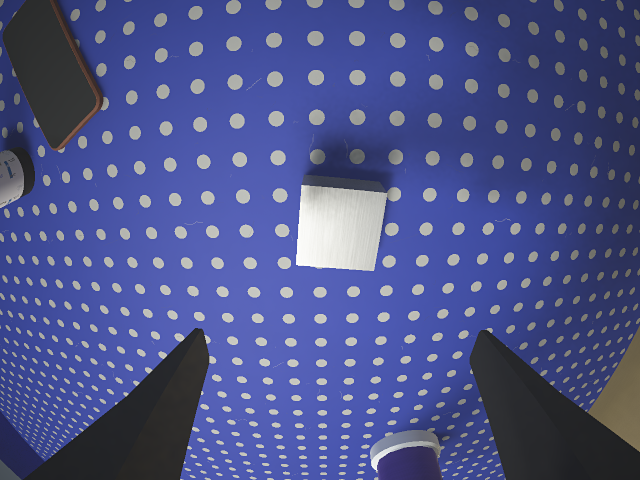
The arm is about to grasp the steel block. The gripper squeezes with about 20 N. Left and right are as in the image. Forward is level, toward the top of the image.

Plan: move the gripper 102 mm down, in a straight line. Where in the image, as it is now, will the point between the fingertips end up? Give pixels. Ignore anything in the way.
(334, 235)

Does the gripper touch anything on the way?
No

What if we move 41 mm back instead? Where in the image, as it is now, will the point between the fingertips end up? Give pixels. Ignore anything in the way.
(340, 416)

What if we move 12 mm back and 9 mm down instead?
(342, 356)

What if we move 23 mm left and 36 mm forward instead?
(270, 261)

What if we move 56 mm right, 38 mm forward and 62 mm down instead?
(453, 196)

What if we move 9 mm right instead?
(370, 349)

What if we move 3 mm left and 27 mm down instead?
(334, 307)

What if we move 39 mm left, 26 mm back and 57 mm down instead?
(264, 312)

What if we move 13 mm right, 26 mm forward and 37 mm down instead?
(373, 239)
